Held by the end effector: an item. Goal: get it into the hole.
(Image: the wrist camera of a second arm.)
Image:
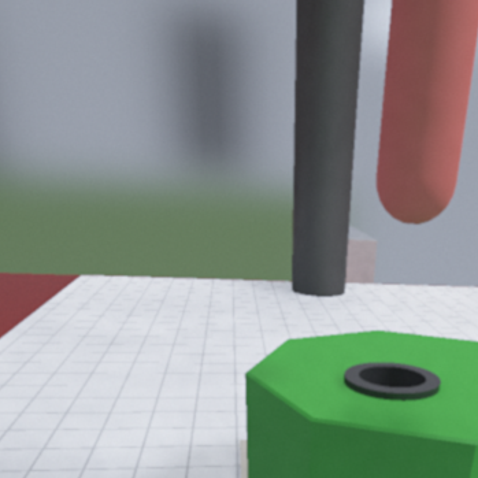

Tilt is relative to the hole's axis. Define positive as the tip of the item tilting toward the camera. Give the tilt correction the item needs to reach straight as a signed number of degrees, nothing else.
-3
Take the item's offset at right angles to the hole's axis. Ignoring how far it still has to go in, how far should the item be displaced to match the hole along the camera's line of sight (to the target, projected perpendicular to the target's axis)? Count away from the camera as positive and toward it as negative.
+4.5 mm
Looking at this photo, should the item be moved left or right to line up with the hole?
It should be moved left.
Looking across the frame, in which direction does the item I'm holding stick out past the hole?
To the right.
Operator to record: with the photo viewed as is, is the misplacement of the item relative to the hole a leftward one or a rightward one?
Rightward
